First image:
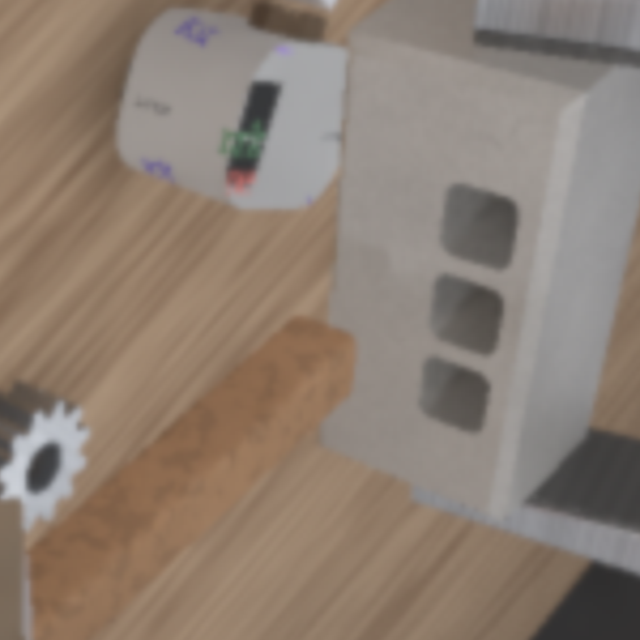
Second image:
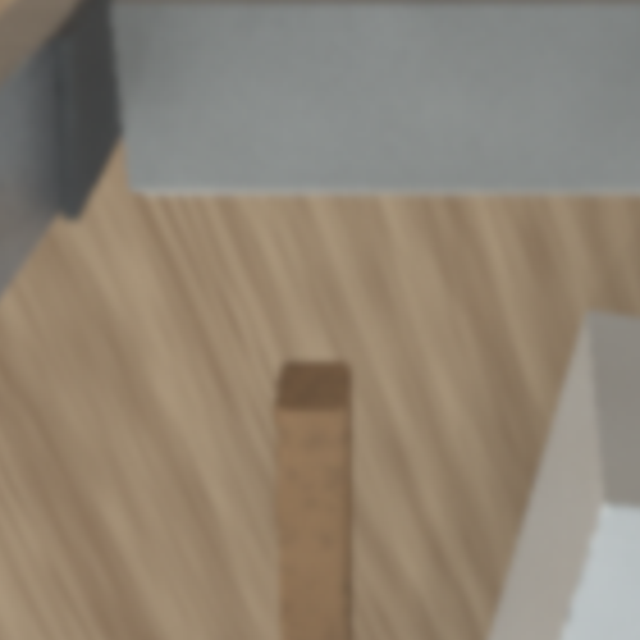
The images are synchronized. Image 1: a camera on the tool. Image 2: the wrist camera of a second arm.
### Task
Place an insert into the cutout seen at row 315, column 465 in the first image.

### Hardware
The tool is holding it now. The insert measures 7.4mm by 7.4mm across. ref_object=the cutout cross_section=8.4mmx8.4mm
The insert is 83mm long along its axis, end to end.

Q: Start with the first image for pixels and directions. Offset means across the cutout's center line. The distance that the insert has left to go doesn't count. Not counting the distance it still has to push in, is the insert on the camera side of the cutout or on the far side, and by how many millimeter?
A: On the camera side, 9.5 mm.
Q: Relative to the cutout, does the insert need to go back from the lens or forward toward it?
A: Back from the lens, 9.5 mm.
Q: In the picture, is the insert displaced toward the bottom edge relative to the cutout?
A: No
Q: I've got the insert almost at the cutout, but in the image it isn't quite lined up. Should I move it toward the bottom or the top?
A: bottom
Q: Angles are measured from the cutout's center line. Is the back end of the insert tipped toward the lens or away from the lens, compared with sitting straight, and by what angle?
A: Toward the lens, 2°
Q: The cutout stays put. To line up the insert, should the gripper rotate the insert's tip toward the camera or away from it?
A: Rotate the tip 2° toward the camera.
